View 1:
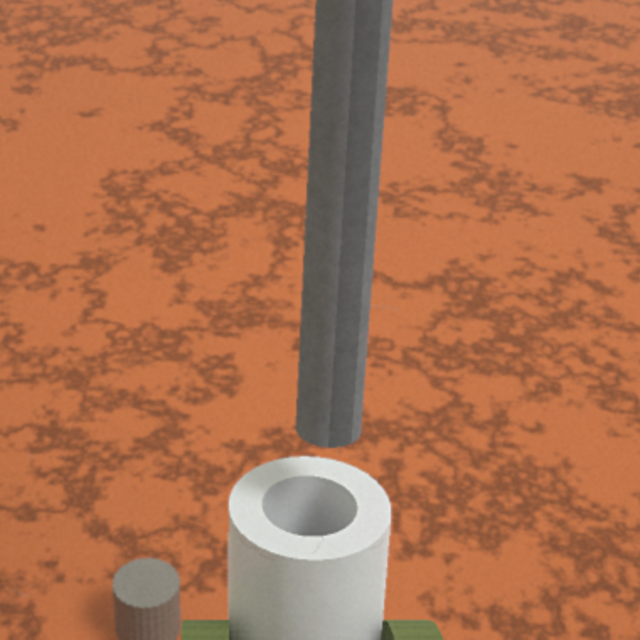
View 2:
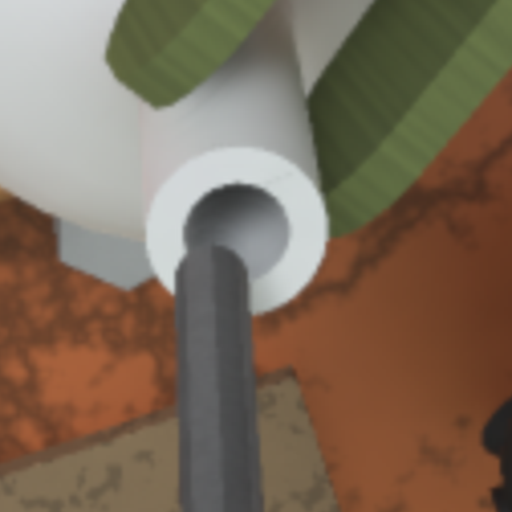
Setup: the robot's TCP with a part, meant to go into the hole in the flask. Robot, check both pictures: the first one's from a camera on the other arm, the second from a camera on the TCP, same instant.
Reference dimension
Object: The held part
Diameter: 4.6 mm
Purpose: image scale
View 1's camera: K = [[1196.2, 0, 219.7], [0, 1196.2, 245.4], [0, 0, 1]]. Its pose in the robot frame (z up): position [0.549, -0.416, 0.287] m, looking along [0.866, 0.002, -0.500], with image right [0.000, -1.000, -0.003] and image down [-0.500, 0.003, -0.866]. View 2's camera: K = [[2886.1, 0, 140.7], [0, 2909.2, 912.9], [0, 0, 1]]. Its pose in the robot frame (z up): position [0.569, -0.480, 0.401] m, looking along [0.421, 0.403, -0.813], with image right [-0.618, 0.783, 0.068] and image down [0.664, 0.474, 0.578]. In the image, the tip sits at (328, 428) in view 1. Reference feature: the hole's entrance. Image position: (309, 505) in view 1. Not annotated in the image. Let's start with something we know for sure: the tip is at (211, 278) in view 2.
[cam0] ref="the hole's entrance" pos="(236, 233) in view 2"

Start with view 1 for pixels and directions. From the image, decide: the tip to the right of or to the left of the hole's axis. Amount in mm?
right, 1 mm
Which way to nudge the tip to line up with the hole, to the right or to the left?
left
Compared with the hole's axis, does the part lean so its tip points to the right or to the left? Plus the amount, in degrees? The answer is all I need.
left, 1°
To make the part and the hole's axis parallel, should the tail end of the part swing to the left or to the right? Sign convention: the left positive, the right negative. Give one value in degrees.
1
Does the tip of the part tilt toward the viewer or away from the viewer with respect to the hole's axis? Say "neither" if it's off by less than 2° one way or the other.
neither
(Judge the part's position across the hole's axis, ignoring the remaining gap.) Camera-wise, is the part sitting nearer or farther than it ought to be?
farther
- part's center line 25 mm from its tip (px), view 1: (349, 82)
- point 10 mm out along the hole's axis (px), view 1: (314, 385)
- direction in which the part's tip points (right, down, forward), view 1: [-0.01, 0.91, 0.42]
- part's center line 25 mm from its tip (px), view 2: (221, 488)
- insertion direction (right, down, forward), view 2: [-0.03, -0.62, 0.79]
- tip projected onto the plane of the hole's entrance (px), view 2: (207, 239)
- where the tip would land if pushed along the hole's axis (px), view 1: (325, 492)
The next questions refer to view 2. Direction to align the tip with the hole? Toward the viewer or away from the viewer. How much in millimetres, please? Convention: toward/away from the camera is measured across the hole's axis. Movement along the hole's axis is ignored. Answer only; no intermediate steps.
0 mm
